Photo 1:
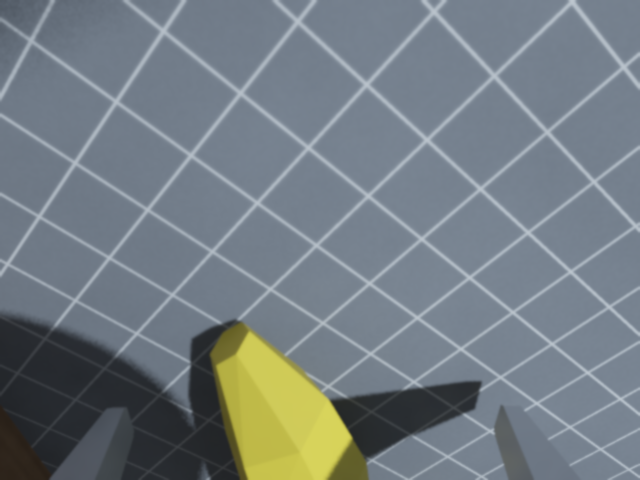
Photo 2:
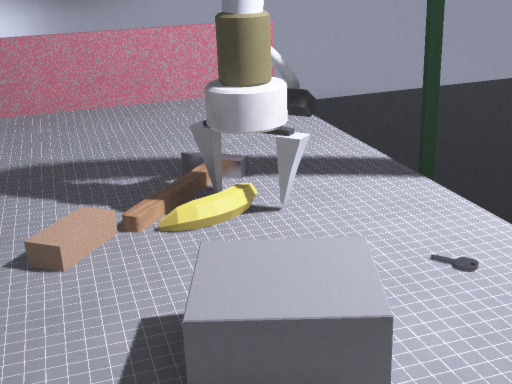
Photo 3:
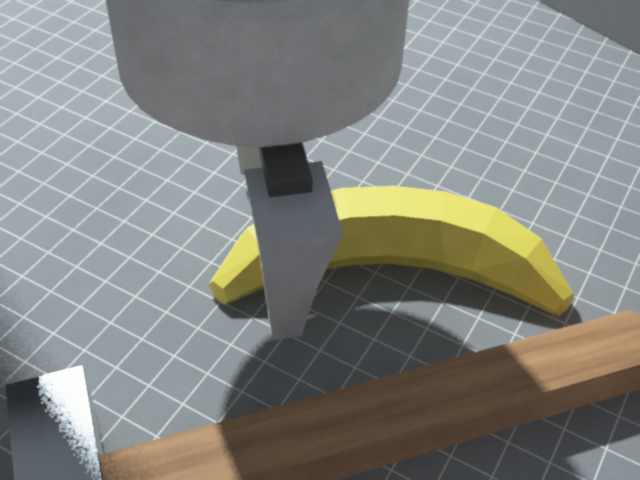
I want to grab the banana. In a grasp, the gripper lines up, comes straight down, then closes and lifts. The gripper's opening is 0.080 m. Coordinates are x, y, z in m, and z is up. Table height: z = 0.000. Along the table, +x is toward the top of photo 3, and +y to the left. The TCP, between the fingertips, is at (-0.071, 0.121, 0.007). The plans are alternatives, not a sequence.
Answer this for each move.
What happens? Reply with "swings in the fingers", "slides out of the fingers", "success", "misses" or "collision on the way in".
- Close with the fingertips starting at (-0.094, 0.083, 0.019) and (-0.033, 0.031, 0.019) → slides out of the fingers
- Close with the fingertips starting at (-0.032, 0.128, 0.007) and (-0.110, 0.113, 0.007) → success
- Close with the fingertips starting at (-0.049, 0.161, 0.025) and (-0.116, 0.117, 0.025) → misses
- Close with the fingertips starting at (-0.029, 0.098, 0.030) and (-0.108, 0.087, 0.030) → misses
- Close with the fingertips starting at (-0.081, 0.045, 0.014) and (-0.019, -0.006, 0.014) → collision on the way in
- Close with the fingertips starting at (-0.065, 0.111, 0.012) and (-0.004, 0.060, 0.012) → collision on the way in
